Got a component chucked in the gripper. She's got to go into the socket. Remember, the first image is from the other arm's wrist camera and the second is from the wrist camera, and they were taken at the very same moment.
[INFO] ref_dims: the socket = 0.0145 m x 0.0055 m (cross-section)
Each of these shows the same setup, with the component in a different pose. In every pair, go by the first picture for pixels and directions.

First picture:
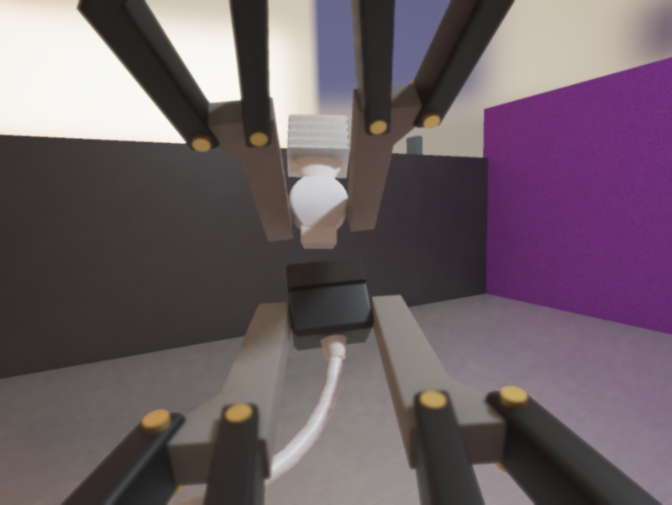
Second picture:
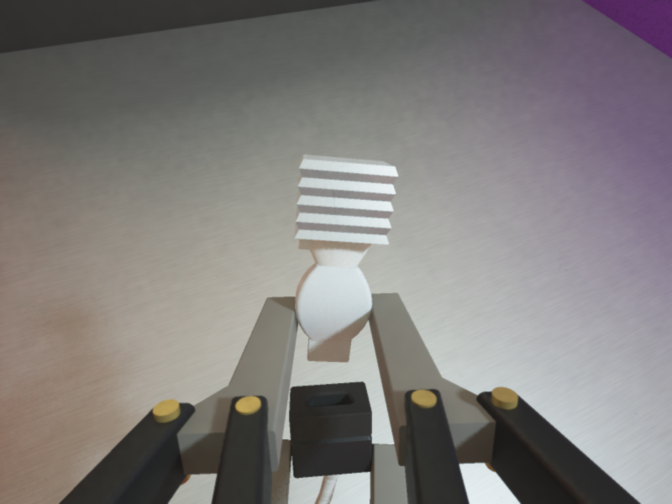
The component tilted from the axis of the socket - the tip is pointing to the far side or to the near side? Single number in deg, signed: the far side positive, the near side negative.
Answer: -1
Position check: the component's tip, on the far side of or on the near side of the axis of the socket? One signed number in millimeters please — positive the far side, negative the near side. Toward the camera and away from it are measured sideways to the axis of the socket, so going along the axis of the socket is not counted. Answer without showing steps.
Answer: 3.1
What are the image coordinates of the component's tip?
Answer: (318, 245)
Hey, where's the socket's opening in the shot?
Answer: (323, 272)

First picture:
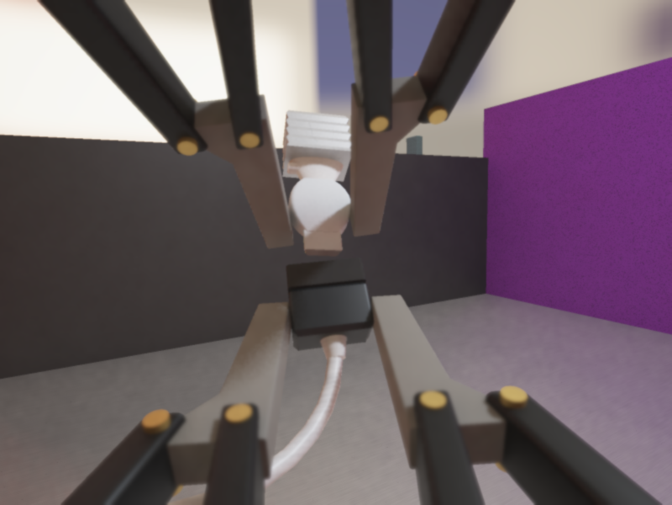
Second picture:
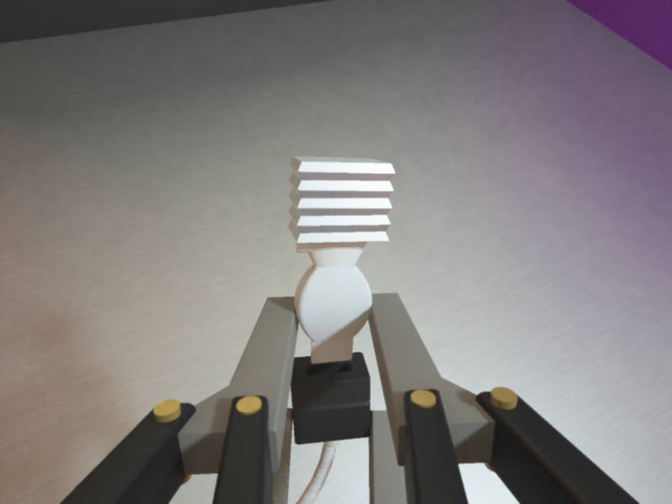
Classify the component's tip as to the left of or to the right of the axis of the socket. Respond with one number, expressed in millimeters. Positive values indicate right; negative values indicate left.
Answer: 0.8
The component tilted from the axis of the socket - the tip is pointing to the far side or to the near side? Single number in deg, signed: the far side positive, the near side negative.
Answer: -1
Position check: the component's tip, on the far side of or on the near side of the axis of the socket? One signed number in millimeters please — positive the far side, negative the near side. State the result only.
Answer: -3.5
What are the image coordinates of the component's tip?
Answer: (322, 252)
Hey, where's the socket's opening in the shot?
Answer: (323, 272)

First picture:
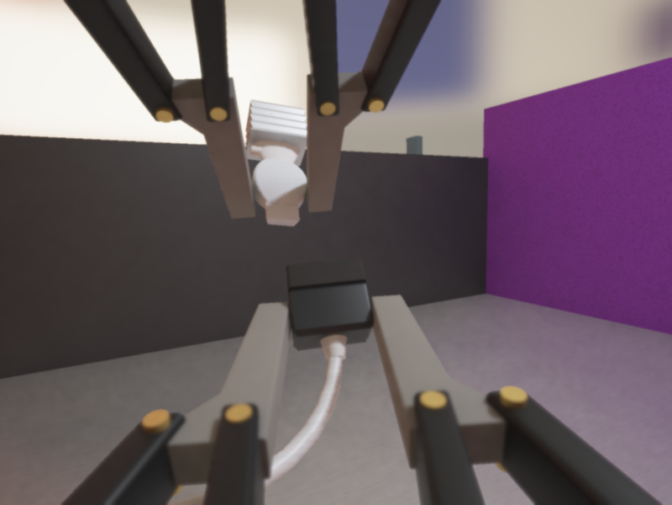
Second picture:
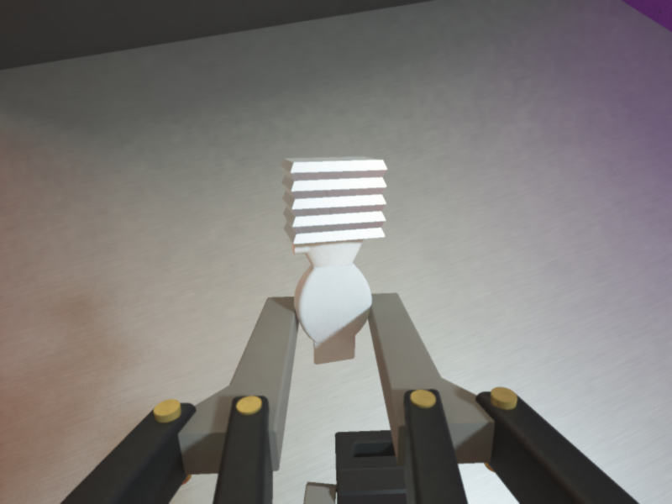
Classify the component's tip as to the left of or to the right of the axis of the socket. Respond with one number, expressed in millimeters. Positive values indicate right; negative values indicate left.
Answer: -12.5
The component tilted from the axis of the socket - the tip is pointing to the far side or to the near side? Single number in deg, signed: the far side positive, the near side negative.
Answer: -1
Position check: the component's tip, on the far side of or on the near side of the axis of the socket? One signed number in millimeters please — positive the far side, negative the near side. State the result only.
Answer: 7.3
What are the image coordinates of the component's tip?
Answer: (282, 222)
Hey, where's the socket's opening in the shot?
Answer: (323, 272)

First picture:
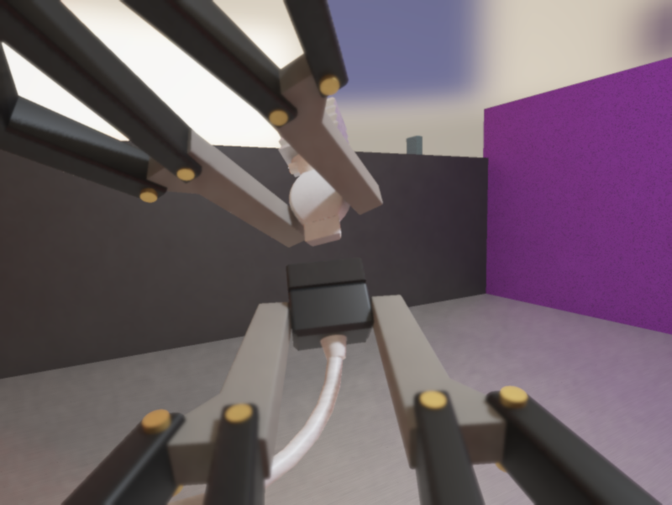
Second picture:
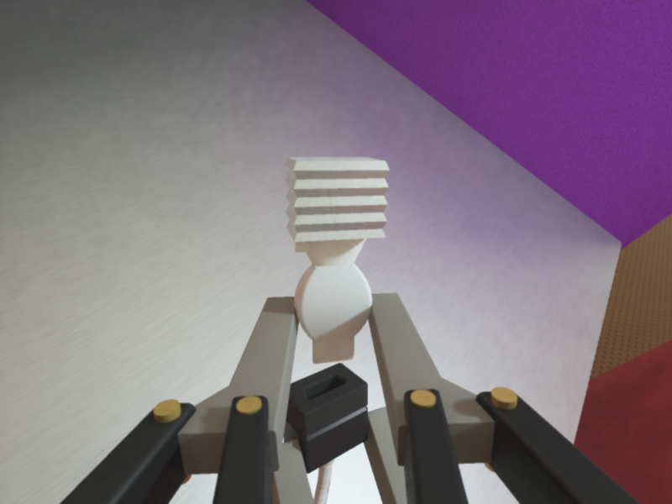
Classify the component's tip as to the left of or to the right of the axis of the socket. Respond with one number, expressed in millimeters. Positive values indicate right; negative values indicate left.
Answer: 2.1
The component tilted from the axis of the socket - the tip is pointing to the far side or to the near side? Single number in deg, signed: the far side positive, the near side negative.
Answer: 0
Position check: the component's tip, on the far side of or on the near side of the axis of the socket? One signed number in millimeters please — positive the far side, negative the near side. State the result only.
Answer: -2.7
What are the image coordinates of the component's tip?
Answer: (324, 240)
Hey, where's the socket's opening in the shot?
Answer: (323, 272)

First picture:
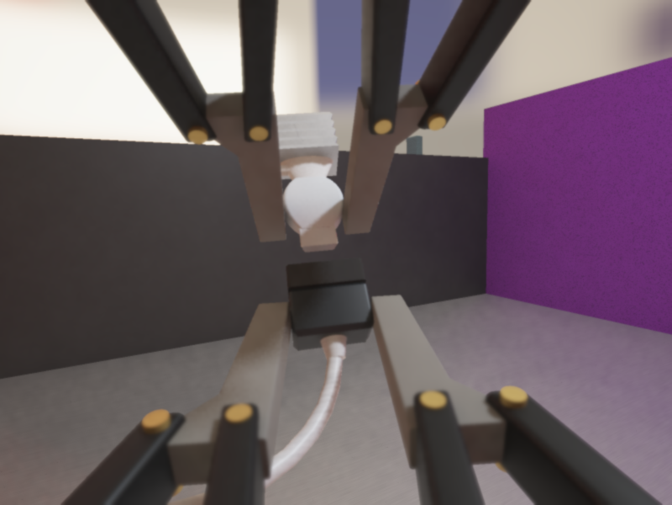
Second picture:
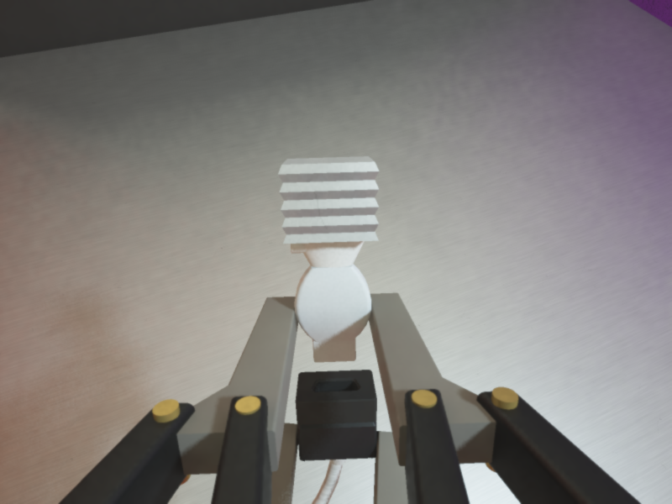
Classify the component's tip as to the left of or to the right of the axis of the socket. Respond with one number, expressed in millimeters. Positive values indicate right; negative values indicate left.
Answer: 0.0
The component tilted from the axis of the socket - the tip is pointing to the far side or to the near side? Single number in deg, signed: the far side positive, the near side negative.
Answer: 0
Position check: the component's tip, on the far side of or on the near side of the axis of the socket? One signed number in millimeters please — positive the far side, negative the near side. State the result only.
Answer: 0.0
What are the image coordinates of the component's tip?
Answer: (319, 248)
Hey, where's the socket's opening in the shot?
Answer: (323, 272)

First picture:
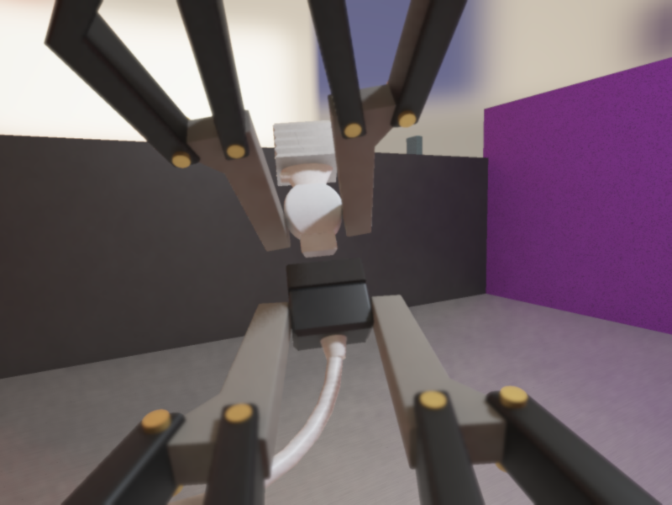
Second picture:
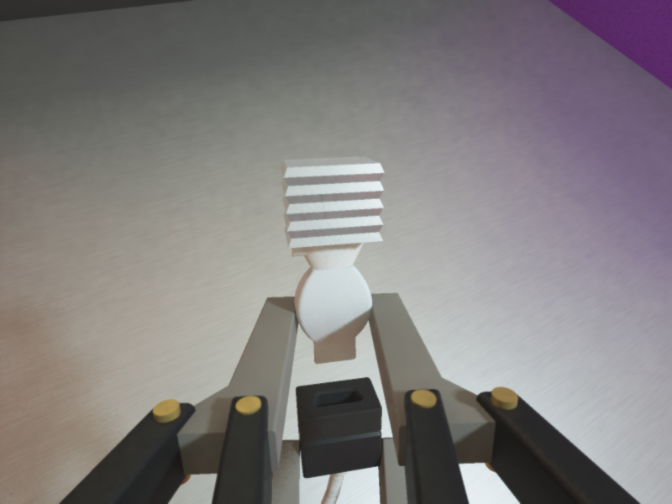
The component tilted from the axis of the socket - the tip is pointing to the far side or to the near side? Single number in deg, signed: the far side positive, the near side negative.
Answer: 0
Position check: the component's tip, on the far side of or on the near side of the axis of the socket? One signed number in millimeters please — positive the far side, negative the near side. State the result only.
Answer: 5.1
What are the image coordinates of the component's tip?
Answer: (319, 253)
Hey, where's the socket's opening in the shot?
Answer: (323, 272)
